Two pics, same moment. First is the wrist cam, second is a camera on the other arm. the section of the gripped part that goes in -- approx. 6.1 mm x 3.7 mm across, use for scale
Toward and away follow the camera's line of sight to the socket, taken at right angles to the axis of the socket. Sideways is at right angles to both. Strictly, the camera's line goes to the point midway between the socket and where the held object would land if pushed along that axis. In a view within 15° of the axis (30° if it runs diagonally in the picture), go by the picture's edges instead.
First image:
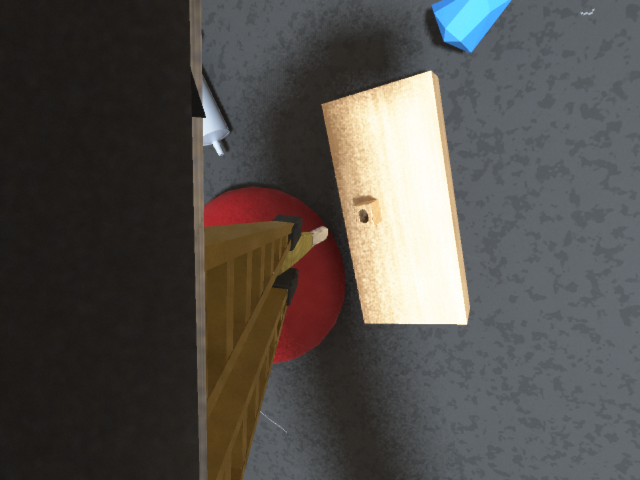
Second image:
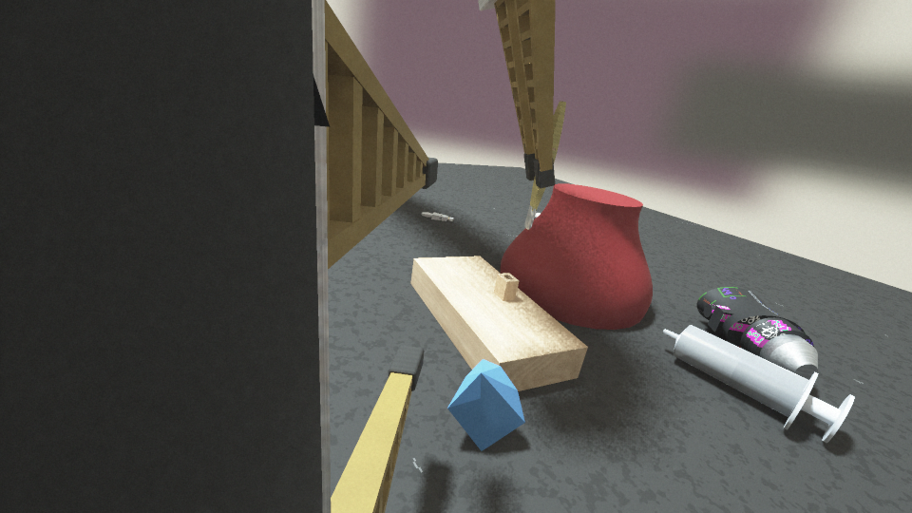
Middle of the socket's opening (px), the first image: (363, 216)
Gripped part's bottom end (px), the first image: (325, 231)
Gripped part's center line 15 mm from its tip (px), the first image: (307, 241)
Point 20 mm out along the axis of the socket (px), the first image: (348, 225)
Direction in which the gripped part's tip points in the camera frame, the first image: [0.47, -0.25, 0.84]
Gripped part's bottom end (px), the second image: (527, 228)
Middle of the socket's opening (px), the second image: (508, 276)
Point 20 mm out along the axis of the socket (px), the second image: (514, 247)
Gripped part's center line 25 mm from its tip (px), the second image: (538, 188)
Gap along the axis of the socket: 32.6 mm
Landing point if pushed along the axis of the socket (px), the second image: (516, 276)
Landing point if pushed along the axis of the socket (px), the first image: (352, 216)
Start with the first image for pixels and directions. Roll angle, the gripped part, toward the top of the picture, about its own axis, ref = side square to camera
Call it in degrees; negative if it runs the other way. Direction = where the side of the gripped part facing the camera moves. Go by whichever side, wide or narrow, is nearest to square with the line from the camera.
-36
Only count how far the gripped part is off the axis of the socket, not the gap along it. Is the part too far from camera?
Yes
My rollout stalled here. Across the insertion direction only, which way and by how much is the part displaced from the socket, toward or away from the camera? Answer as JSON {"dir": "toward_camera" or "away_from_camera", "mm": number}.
{"dir": "away_from_camera", "mm": 5.2}
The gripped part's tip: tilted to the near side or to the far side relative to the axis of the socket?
Near side
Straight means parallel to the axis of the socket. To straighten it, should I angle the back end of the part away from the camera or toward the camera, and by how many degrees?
Toward the camera, 3 degrees
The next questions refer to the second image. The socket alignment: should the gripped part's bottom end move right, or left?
Left
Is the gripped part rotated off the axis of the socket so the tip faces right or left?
Left
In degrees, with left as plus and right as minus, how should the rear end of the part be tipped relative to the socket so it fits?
+3°
